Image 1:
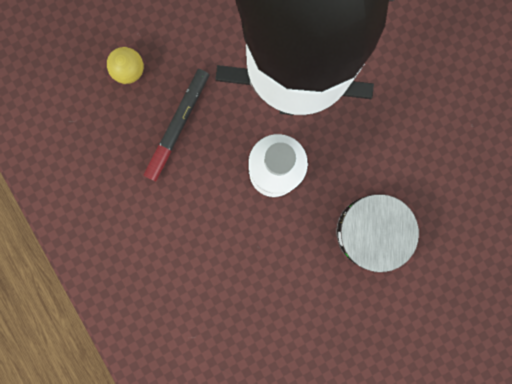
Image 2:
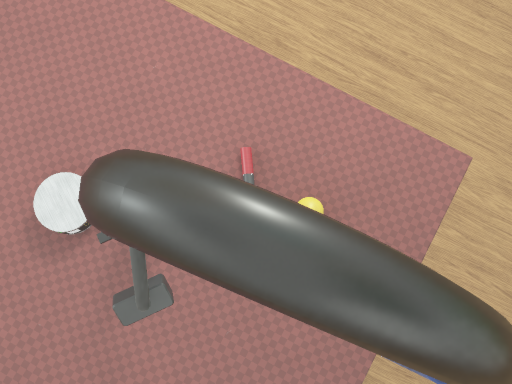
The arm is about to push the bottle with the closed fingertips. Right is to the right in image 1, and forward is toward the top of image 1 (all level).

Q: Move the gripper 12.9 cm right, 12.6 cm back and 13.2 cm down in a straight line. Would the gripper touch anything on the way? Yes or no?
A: Yes
